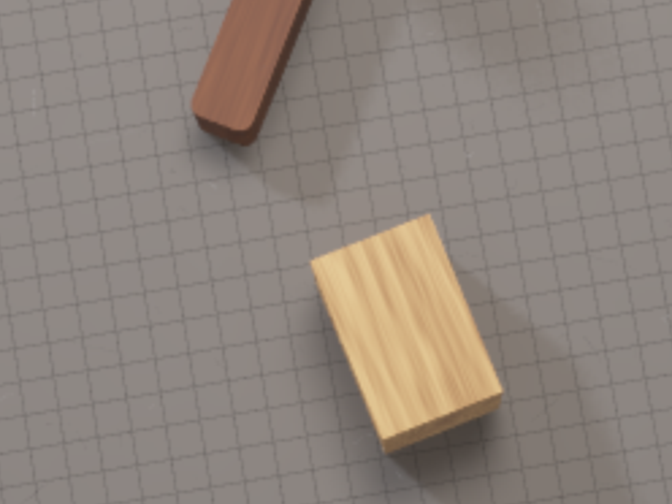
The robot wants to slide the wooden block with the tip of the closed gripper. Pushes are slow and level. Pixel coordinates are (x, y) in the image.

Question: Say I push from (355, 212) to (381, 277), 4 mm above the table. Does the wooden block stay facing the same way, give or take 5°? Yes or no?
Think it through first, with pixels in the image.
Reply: In the image, it goes mostly down.
The center of mass is at (406, 336). Projected to the push's height, it's at (407, 344).
The push's line passes through the center of mass.
Pushing down, through the center of mass, slides it with almost no turn.
Answer: Yes
